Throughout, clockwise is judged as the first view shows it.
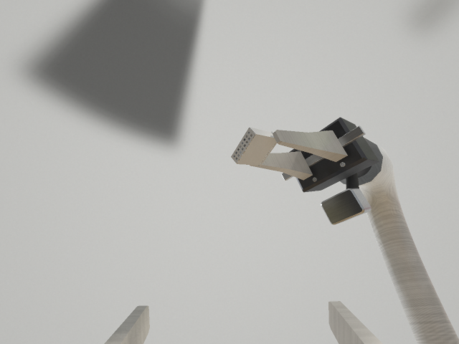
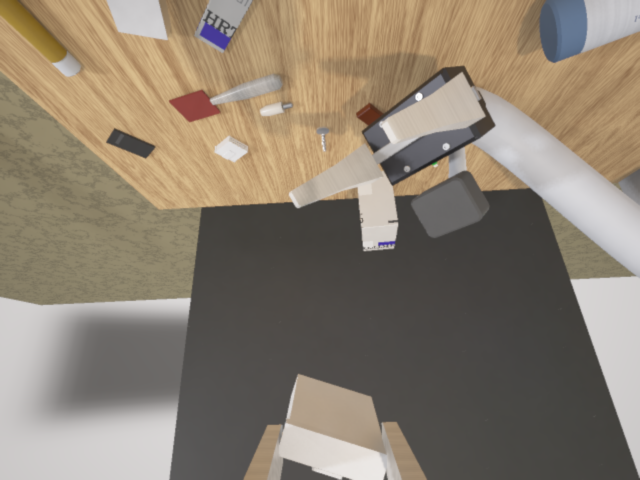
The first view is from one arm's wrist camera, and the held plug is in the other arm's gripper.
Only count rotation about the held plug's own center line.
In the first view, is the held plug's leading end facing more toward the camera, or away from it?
Toward
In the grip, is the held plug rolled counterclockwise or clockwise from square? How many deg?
19° counterclockwise
